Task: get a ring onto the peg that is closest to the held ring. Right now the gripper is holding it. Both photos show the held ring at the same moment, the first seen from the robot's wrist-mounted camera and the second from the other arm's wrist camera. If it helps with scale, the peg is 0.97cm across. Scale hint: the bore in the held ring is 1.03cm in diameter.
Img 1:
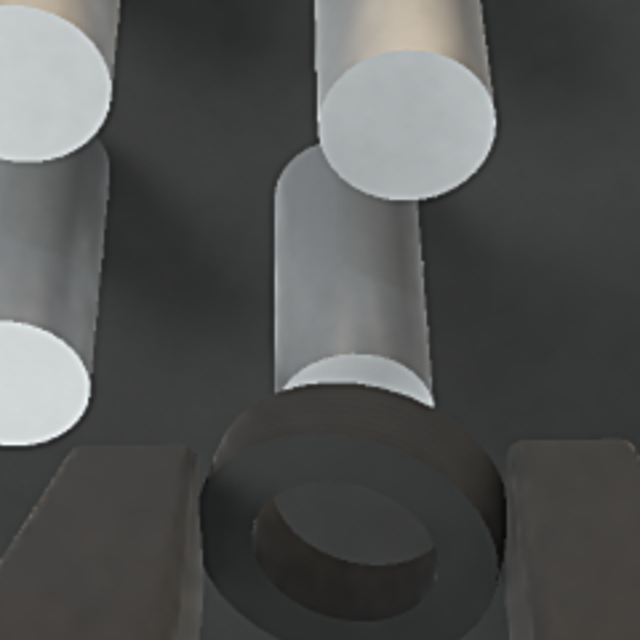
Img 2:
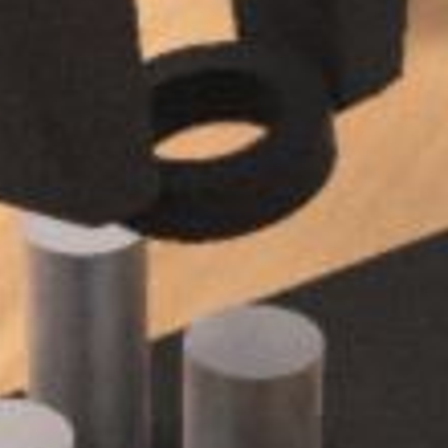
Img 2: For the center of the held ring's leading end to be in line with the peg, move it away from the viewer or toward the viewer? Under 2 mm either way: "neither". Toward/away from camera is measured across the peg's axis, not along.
Toward

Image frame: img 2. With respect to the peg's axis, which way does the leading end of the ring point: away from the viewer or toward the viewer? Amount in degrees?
Away, 9.1°

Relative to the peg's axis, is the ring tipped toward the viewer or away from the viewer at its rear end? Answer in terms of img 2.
Toward

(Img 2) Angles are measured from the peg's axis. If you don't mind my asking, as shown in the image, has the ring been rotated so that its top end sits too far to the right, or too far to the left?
Its top end sits 9.5° too far to the left.

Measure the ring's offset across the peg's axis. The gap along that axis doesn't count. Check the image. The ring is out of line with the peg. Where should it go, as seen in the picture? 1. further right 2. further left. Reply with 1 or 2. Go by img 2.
1

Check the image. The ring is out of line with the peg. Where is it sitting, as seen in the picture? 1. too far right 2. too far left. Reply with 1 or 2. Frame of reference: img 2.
2
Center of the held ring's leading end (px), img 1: (361, 497)
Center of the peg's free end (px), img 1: (354, 415)
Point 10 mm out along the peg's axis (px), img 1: (359, 529)
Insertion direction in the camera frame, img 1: [-0.04, -0.69, 0.72]
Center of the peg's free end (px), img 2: (253, 340)
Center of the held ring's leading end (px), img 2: (214, 168)
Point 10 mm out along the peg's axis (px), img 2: (257, 213)
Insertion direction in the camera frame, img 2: [0.00, 0.86, 0.52]
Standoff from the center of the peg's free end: 11.8 mm
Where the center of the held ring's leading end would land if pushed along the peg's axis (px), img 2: (211, 317)
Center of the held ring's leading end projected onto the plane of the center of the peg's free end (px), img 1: (355, 362)

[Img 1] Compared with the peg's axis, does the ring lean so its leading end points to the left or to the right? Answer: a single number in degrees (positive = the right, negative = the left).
13.1

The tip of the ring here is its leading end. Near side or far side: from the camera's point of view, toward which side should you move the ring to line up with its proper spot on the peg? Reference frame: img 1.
Far side

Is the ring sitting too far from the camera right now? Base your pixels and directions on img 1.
No
